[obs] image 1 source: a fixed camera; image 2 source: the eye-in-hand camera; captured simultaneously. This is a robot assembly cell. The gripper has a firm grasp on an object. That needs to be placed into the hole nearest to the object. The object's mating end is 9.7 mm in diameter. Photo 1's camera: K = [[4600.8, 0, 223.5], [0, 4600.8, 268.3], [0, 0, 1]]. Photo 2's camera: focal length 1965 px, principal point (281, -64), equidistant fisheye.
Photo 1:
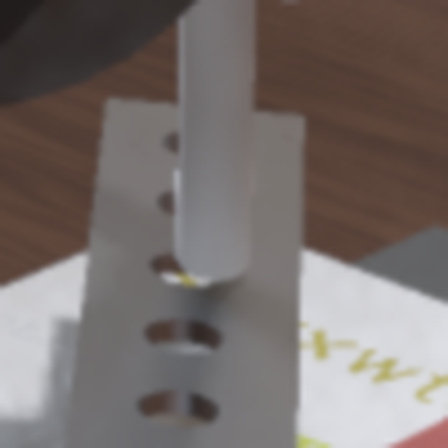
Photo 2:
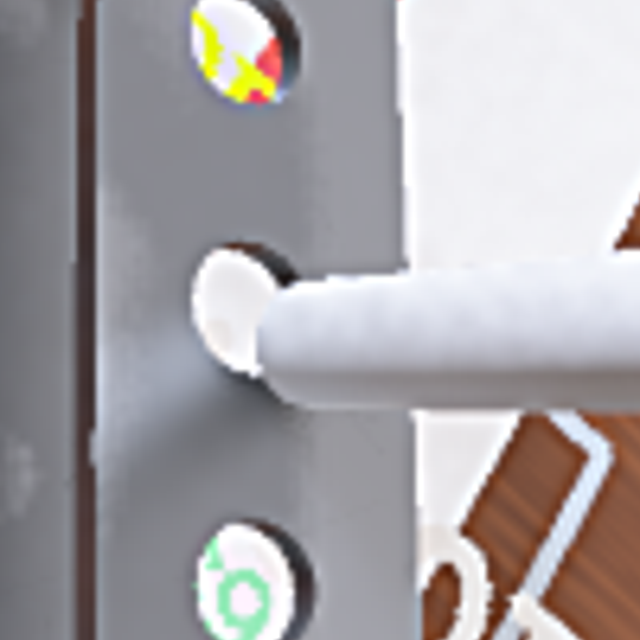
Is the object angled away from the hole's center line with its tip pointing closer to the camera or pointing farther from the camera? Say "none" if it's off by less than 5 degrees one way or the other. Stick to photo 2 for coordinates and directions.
Farther
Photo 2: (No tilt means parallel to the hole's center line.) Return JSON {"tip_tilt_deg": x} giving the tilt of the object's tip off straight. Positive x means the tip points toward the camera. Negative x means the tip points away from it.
{"tip_tilt_deg": -7}
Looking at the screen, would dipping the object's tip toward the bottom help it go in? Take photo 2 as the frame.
Yes
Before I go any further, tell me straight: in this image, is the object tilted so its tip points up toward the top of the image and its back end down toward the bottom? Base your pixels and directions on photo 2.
Yes
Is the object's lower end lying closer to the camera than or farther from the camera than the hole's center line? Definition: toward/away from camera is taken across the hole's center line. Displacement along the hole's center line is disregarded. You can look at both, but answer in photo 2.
Farther
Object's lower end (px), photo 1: (213, 262)
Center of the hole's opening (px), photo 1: (188, 267)
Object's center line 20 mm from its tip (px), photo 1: (215, 134)
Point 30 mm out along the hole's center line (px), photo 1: (207, 58)
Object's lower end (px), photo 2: (305, 345)
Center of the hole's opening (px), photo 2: (252, 307)
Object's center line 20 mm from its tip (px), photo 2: (446, 340)
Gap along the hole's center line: 2.4 mm
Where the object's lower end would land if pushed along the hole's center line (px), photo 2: (288, 350)
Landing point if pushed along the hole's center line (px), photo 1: (212, 279)
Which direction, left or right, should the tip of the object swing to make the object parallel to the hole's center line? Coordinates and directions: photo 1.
Left
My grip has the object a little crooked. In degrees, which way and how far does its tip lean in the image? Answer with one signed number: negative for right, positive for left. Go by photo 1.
-4°
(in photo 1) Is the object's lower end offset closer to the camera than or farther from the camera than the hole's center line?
Closer
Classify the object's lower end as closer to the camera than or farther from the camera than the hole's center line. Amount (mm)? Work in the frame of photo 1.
3.1 mm closer
